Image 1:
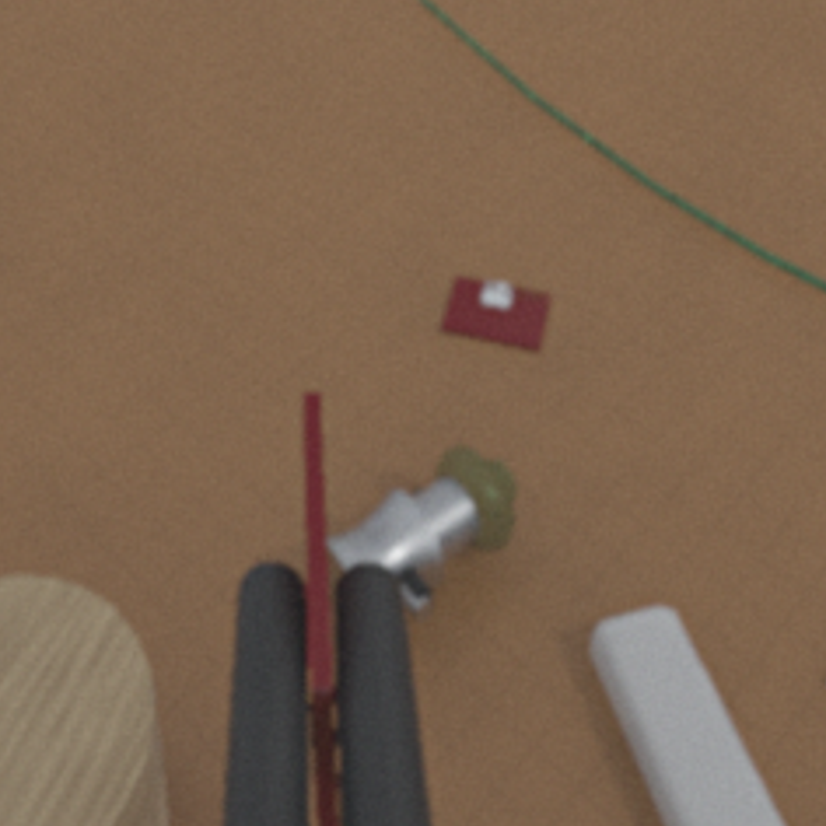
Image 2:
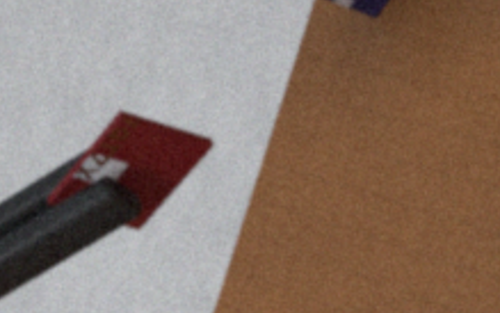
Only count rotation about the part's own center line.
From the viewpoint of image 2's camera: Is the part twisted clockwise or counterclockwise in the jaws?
Clockwise
